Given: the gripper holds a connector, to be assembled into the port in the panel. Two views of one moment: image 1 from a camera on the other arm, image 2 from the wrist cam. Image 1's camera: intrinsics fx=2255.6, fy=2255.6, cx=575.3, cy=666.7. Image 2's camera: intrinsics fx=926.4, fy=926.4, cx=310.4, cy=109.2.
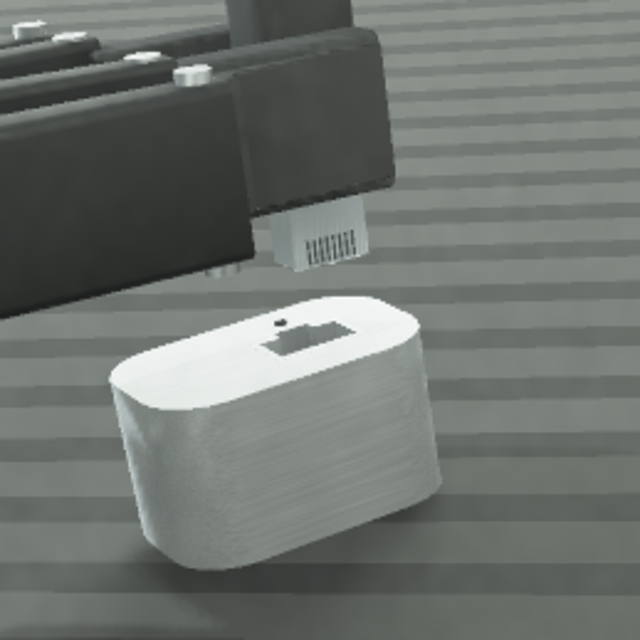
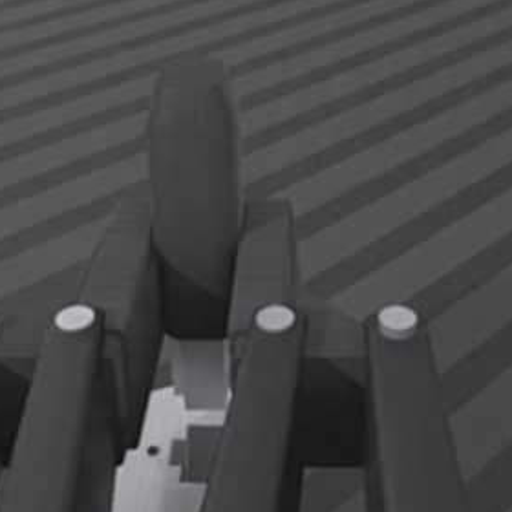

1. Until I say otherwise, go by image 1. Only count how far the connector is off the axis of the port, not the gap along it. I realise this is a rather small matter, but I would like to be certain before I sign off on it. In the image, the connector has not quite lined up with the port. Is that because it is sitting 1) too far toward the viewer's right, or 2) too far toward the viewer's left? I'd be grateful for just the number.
1
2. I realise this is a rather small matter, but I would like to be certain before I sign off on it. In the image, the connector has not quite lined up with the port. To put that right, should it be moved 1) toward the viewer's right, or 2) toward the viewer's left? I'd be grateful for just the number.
2
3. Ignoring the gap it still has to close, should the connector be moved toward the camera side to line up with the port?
Yes
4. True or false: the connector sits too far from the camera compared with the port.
True
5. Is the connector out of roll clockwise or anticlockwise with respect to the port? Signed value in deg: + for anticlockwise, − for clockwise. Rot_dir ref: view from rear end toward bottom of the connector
0
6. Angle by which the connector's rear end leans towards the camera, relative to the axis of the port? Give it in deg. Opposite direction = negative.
-4
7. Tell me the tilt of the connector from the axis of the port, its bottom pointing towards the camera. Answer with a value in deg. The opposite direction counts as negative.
4
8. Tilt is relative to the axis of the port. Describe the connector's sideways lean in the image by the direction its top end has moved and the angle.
Right, 2°
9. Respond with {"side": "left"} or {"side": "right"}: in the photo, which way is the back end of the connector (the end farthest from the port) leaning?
{"side": "right"}
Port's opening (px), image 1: (308, 338)
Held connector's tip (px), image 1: (322, 259)
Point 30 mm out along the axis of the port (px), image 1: (272, 133)
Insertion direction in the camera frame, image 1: [0.10, 0.87, 0.49]
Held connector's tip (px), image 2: (209, 386)
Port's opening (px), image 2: (204, 453)
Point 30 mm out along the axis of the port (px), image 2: (203, 311)
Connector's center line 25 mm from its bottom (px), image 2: (202, 258)
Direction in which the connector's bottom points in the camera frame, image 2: [0.00, 0.91, 0.41]
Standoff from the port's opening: 10.9 mm
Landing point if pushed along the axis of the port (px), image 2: (209, 434)
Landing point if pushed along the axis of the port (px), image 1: (334, 331)
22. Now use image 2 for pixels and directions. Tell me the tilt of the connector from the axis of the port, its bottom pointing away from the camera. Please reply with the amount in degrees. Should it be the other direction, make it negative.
-4
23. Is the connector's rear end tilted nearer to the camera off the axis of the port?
No
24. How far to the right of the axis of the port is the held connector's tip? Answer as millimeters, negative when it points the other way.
0.9
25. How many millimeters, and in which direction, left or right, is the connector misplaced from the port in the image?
0.9 mm, right
